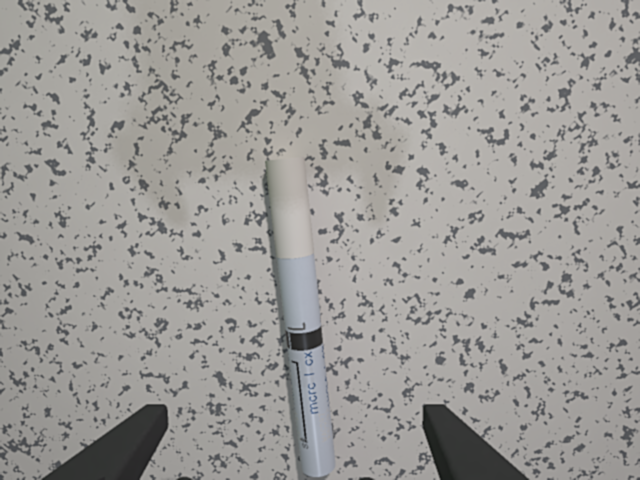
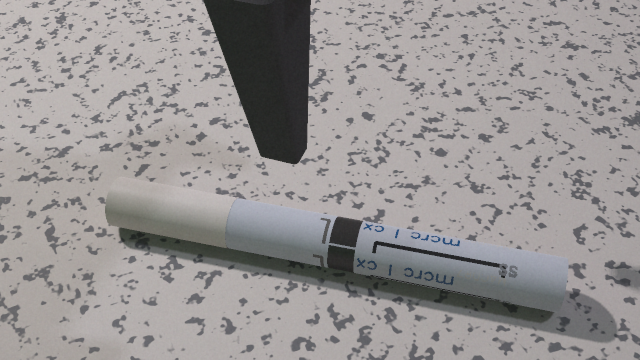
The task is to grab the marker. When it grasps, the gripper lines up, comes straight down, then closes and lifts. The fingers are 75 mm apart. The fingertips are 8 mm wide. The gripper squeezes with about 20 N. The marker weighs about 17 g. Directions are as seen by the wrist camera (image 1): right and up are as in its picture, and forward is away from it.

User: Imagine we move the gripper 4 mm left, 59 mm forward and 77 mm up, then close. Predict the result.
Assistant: It's held firmly, and lifts cleanly.
